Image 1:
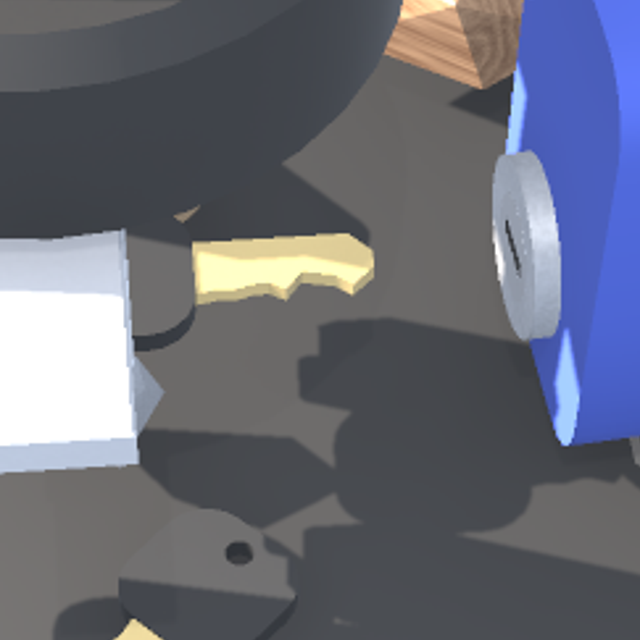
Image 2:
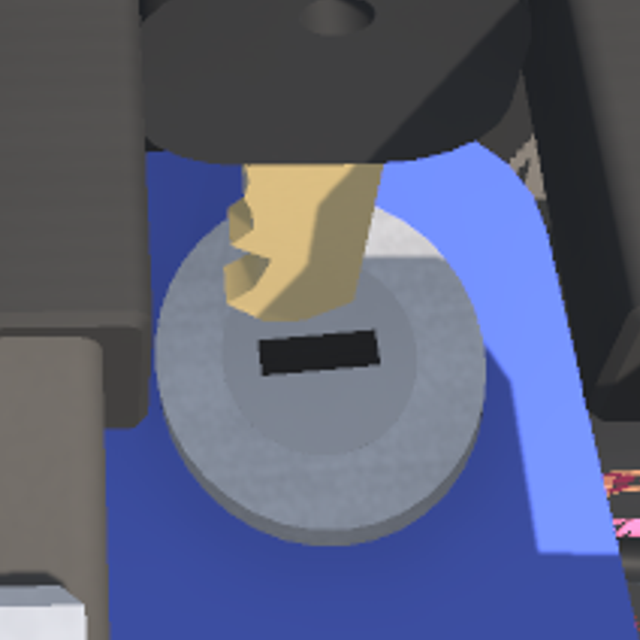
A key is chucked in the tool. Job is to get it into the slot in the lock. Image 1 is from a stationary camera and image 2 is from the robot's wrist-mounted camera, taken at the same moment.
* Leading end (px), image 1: (372, 264)
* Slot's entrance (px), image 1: (513, 247)
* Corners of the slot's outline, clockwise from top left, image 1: (506, 215), (521, 266), (519, 279), (505, 229)
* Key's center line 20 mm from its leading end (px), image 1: (222, 273)
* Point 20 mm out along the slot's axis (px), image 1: (367, 267)
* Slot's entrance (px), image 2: (318, 352)
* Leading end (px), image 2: (282, 302)
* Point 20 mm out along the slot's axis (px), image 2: (315, 241)
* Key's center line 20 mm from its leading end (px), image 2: (304, 166)
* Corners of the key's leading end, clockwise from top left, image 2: (261, 285), (300, 284), (303, 320), (264, 321)
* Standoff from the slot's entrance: 19.9 mm
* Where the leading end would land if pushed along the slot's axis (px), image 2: (288, 409)
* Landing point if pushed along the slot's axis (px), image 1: (520, 244)
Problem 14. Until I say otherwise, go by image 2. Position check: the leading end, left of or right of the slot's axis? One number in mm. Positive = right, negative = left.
-2.4
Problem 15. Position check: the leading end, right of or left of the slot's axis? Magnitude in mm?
Left, 2.4 mm
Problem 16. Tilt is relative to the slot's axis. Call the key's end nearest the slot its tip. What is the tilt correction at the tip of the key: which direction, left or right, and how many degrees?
Right, 5°
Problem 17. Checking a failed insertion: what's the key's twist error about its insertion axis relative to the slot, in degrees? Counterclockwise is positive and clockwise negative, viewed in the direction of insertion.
-2°
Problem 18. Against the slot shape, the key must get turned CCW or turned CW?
CCW
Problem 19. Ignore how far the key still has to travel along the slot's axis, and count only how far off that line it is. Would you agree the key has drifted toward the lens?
Yes
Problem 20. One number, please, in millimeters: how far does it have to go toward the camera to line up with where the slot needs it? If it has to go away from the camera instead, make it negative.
-4.2 mm
